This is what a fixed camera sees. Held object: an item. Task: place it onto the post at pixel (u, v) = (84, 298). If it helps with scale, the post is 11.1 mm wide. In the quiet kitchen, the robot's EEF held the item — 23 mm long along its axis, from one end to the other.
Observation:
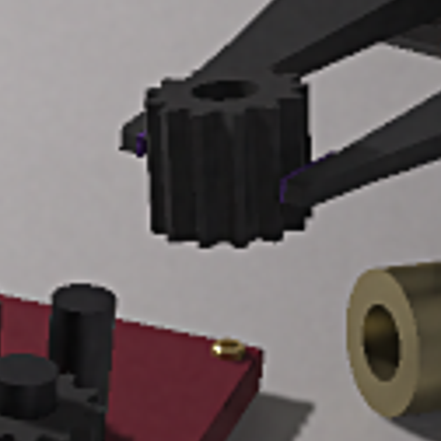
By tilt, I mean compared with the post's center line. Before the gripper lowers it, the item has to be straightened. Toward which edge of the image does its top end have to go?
Right
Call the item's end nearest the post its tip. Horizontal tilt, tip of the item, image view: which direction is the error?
Right
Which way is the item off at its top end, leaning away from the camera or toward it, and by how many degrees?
Away from the camera, 4.1°
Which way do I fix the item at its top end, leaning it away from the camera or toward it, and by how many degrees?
Toward the camera, 4.1°
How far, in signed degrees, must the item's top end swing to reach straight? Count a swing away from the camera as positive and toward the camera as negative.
-4.1°
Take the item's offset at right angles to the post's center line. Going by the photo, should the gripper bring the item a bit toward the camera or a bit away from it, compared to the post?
A bit toward the camera, 6.3 mm.
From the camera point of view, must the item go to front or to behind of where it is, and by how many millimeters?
To front, 6.3 mm
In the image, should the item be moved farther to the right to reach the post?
No
